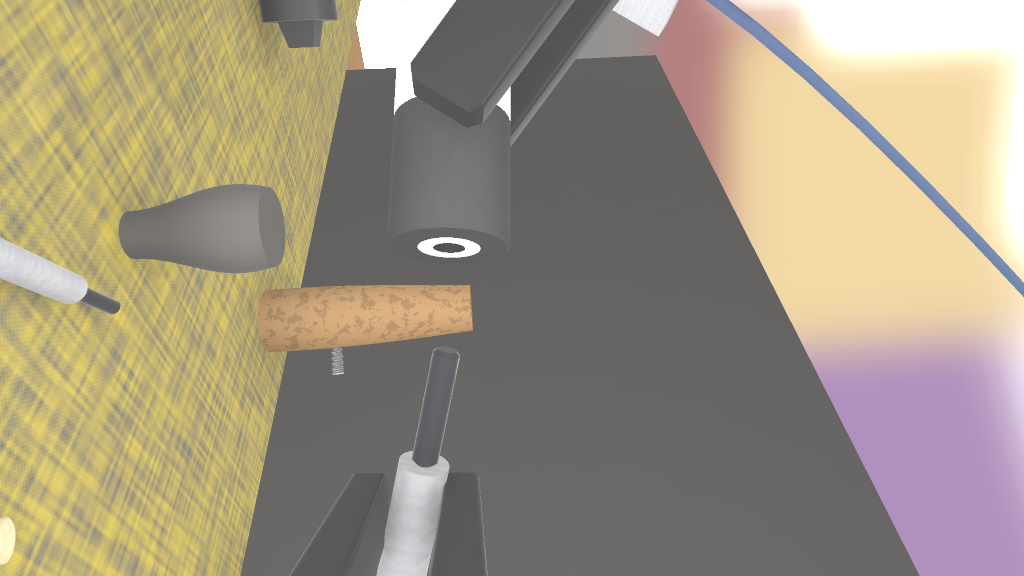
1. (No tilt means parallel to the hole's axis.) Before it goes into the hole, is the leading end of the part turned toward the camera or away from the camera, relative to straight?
toward
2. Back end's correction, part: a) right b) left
a
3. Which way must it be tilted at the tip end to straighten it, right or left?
left
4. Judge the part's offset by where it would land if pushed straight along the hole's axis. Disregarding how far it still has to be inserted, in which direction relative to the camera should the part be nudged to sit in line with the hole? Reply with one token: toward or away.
toward
